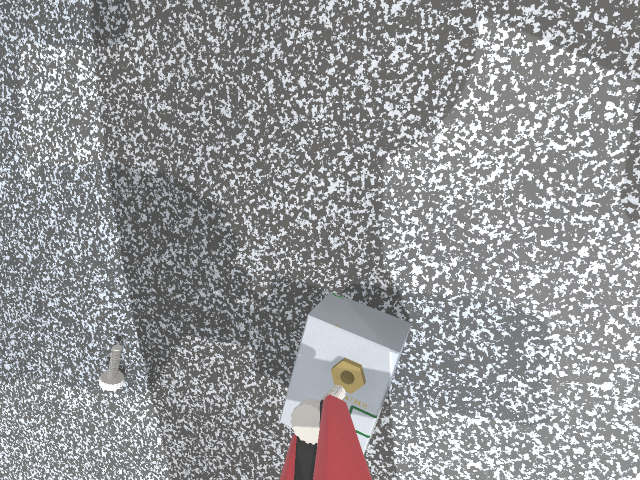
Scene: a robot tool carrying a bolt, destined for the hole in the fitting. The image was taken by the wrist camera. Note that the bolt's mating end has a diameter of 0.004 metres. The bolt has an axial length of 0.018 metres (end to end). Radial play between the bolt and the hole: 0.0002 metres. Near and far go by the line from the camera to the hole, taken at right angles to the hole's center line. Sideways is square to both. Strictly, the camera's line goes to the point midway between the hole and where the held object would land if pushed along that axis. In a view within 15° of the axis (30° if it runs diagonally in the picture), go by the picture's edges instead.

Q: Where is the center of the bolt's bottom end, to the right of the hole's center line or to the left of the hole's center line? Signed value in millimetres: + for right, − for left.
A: 0.0
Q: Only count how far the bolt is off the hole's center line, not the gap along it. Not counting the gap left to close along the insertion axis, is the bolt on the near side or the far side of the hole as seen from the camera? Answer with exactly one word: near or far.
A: near
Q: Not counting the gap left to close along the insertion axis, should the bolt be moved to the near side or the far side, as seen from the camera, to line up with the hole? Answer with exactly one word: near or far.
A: far
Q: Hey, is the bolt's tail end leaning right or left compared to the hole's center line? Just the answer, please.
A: Left
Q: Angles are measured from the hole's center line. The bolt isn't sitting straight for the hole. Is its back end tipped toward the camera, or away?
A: Toward
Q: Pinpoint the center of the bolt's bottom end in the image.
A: (338, 391)
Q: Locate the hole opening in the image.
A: (347, 377)
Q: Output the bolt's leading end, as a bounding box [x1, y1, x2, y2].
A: [331, 384, 345, 399]
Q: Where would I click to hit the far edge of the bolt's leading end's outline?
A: (335, 397)
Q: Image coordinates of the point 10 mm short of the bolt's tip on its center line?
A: (323, 408)
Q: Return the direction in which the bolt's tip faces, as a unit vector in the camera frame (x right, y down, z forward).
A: [0.41, -0.11, 0.91]
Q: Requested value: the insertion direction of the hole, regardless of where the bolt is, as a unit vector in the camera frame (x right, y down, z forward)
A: [0.35, -0.23, 0.91]
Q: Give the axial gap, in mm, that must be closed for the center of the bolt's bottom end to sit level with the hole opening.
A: 11.3 mm
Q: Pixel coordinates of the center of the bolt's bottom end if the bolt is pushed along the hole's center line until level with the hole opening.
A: (350, 371)
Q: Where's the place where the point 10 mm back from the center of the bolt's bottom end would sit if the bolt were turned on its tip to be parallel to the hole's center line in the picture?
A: (326, 413)
